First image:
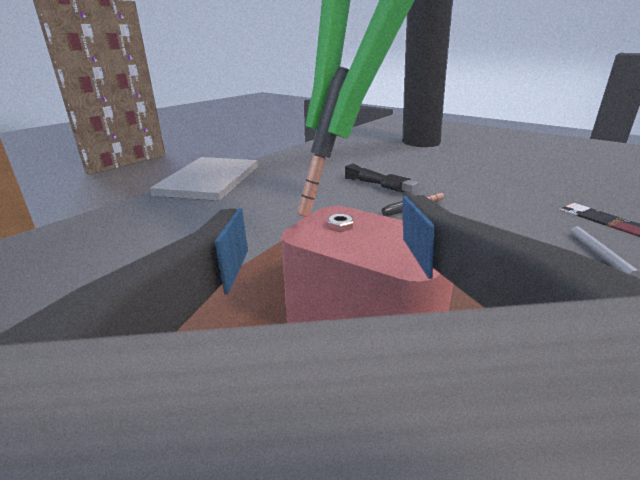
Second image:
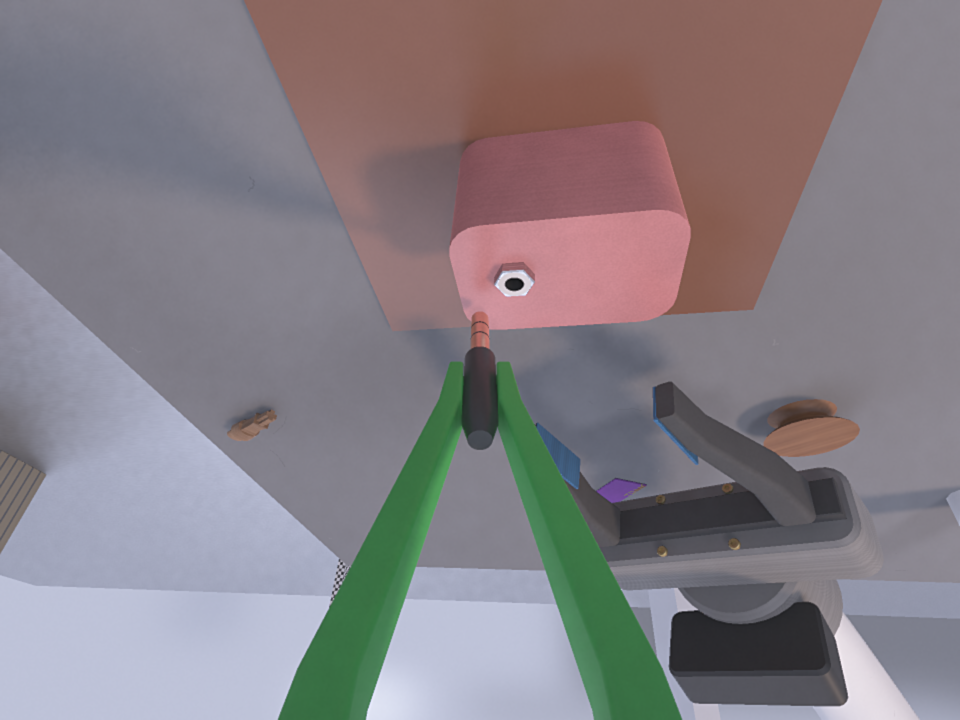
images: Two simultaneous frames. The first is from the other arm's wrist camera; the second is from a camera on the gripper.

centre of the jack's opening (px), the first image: (340, 218)
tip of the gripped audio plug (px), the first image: (302, 215)
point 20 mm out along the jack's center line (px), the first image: (341, 180)
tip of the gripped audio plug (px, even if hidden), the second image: (480, 318)
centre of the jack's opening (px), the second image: (514, 284)
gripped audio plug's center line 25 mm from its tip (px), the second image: (480, 351)
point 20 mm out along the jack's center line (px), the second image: (513, 328)
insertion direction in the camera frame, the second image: [0.05, -0.81, 0.59]
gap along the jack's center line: 3 mm
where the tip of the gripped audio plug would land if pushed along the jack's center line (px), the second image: (480, 311)
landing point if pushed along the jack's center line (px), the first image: (302, 221)
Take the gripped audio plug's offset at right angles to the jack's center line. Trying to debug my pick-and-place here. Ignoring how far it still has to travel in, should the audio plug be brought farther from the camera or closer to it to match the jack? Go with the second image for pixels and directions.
Closer
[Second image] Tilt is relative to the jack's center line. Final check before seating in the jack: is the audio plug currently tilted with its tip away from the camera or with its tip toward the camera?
It is tilted with its tip 23° away from the camera.
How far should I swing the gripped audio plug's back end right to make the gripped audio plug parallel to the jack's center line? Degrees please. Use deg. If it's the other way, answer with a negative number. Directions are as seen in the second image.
-3
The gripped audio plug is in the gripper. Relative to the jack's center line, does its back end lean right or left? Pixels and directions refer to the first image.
right
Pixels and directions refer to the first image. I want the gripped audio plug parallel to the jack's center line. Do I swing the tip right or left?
right
